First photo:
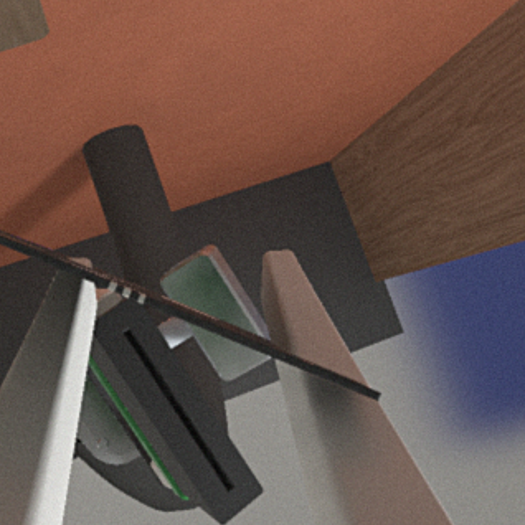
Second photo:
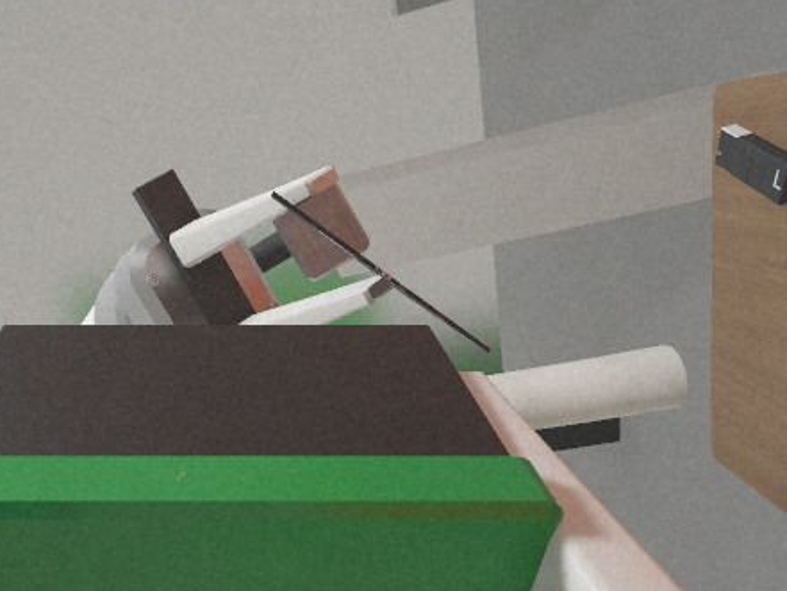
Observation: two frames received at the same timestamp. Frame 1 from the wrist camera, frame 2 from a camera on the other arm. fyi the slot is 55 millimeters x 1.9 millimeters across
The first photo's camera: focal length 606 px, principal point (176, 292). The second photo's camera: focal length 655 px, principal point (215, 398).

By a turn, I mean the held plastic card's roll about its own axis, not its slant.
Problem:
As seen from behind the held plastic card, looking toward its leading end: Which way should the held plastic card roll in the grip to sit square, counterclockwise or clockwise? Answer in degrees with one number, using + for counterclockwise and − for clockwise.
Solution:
25
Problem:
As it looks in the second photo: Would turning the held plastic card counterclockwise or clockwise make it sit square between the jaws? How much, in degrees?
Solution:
25 deg clockwise
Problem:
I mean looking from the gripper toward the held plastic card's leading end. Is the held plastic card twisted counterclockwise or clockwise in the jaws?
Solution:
Clockwise
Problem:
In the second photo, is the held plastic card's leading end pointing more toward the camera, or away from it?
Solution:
Toward
